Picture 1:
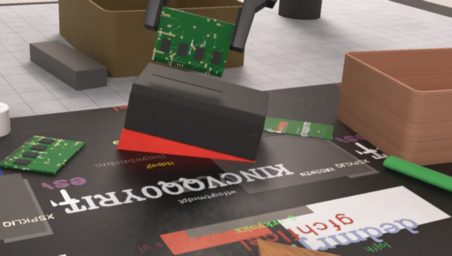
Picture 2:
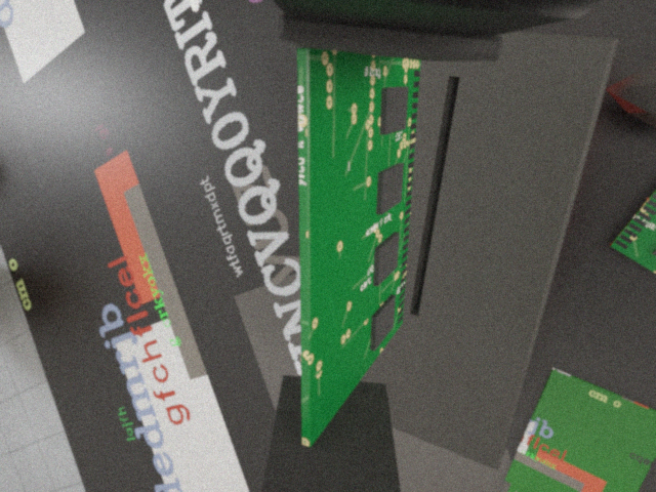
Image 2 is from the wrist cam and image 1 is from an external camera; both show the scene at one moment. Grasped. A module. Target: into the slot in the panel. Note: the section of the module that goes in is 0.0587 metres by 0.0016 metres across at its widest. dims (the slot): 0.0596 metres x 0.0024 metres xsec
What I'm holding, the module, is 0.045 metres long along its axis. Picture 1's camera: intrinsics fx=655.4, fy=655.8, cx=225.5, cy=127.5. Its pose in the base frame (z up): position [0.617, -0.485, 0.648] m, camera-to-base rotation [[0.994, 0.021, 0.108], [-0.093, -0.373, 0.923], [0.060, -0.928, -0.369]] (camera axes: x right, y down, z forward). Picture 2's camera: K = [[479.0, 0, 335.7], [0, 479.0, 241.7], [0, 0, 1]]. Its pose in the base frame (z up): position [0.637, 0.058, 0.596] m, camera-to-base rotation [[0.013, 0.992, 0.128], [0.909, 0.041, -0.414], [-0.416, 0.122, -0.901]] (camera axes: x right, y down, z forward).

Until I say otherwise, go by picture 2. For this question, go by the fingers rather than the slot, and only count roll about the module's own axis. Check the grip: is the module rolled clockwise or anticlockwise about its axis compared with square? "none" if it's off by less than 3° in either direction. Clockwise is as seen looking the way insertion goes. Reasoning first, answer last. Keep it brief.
Across its leading end, its midline runs from (400, 318) to (417, 64)
Square in the fingers, that would run from (391, 316) to (427, 64)
So it's rolled about 4° anticlockwise
So: Anticlockwise
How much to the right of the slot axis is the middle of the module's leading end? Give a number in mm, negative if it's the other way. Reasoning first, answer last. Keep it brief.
Leading end at (407, 202), slot at (432, 206)
Gap along the axis ≈ 12.6 mm
Pushed straight in, it lands at (423, 191)
Its miss has a component of 9.4 px to the left
Scale that way ≈ 4.08 px/mm
Offset = 9.4 / 4.08 = 2.3 mm
So: -2.3
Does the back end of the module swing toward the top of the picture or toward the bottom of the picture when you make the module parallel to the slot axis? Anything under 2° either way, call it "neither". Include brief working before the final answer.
Leading end at (407, 202)
30 mm back along its center line: (350, 243)
If it were straight, that would be at (351, 240)
The difference has a component of 3.2 px toward the bottom of the picture
At about 5.75 px/mm, that's 3.2 / 5.75 = 0.6 mm
Its back end leans asin(0.6 / 30) = 1° that way, so its leading end points toward the top of the picture
So: neither
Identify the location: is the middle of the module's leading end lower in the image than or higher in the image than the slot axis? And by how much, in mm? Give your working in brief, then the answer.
Leading end at (407, 202), slot at (432, 206)
Gap along the axis ≈ 12.6 mm
Pushed straight in, it lands at (423, 191)
Its miss has a component of 13.6 px toward the top of the picture
Scale that way ≈ 4.07 px/mm
Offset = 13.6 / 4.07 = 3.3 mm
So: 3.3 mm higher
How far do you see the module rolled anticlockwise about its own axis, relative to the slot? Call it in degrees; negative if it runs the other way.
4
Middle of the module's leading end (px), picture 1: (186, 69)
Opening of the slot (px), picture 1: (187, 83)
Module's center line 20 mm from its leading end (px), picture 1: (192, 46)
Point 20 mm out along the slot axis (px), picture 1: (192, 60)
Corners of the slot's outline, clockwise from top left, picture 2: (448, 76), (459, 77), (418, 315), (409, 313)
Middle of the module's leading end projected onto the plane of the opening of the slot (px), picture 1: (183, 83)
